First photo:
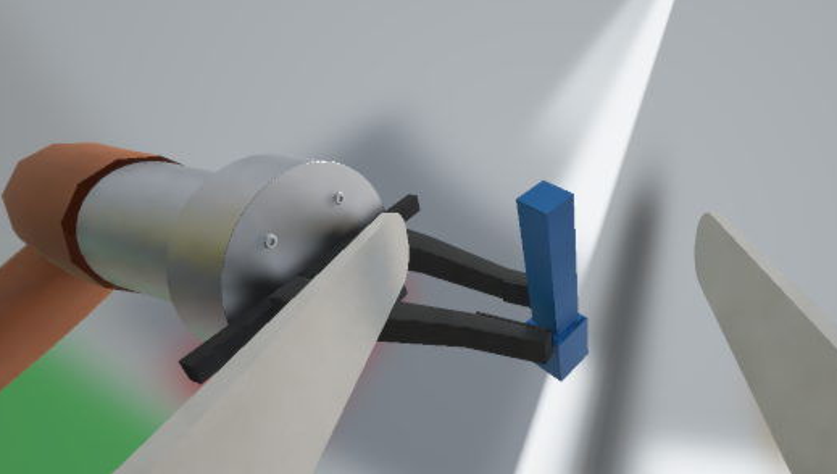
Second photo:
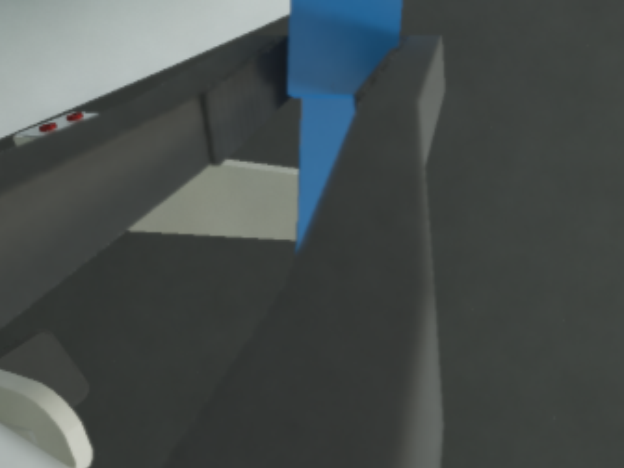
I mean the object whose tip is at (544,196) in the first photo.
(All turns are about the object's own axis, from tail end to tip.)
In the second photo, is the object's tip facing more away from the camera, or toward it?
Away

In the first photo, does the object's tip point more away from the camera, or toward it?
Toward

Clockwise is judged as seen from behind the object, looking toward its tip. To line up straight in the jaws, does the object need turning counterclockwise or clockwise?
Clockwise

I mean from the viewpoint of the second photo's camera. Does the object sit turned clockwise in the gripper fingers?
No
